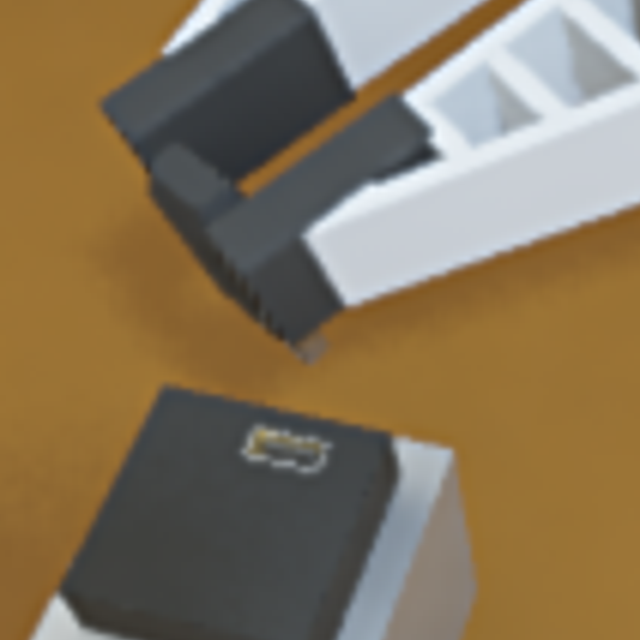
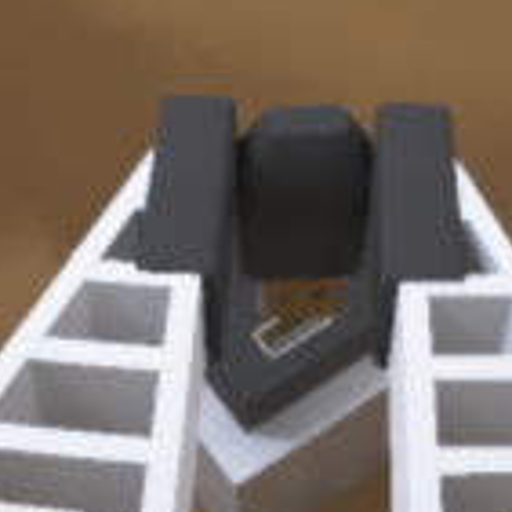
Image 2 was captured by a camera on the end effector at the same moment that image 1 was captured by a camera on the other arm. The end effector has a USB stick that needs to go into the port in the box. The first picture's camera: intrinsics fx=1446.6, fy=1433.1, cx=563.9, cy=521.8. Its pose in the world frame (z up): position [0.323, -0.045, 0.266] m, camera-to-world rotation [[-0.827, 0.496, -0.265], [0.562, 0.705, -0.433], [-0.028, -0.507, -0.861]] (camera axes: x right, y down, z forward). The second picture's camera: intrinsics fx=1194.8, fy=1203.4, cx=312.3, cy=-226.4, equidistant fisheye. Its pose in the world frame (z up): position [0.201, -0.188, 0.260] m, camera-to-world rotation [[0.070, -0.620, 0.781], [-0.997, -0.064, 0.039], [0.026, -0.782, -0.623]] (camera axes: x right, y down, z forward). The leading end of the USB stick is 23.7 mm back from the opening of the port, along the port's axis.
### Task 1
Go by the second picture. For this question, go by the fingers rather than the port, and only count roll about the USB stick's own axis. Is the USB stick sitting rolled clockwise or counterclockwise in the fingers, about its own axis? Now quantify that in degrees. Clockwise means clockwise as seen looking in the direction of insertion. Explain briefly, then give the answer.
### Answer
Across its tip, its midline runs from (260, 309) to (338, 304)
Square in the fingers, that would run from (260, 305) to (338, 308)
So it's rolled about 8° counterclockwise
Final answer: 8 deg counterclockwise
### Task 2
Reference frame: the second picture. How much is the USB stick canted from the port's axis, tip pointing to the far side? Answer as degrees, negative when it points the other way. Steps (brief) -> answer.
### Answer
Tip at (299, 307)
30 mm back along its center line: (304, 175)
If it were straight, that would be at (303, 209)
The difference has a component of 36.3 px to the far side
At about 6.23 px/mm, that's 36.3 / 6.23 = 5.8 mm
Its upper end leans asin(5.8 / 30) = 11° that way, so its tip points to the near side
Final answer: -11
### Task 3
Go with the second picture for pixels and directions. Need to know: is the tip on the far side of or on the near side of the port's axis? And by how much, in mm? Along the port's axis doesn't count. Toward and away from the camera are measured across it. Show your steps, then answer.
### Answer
The second picture: tip at (299, 307), port at (293, 326)
The first picture: tip at (297, 336), port at (286, 449)
Let g be the gap along the axis, d the offset away from the second picture's camera, and s the offset to the right in the second picture
s ≈ 0.8 mm
In the second picture it looks 3.0 mm out along the axis: 0.43 g + 0.91 d = 3.0
In the first picture it looks 16.1 mm out along the axis: 0.58 g - 0.22 d + 0.78 s = 16.1
Solving: g = 23.7 mm, d = -7.9 mm
Final answer: 7.9 mm to the near side
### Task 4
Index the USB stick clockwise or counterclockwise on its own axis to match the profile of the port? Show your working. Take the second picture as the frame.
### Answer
Across its tip, its midline runs from (260, 309) to (338, 304)
Matched to the port, that would run from (267, 324) to (330, 289)
So it's rolled about 30° clockwise
Final answer: Counterclockwise
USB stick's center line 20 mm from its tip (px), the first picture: (247, 264)
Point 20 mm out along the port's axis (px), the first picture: (261, 378)
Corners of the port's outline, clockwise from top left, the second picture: (256, 334), (314, 298), (330, 318), (272, 355)
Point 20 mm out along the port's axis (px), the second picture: (295, 274)
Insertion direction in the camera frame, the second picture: [-0.03, 0.78, 0.62]
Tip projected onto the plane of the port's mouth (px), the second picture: (297, 366)
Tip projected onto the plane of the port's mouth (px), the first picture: (323, 422)
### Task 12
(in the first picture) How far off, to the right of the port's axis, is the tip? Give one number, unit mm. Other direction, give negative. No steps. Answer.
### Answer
7.2
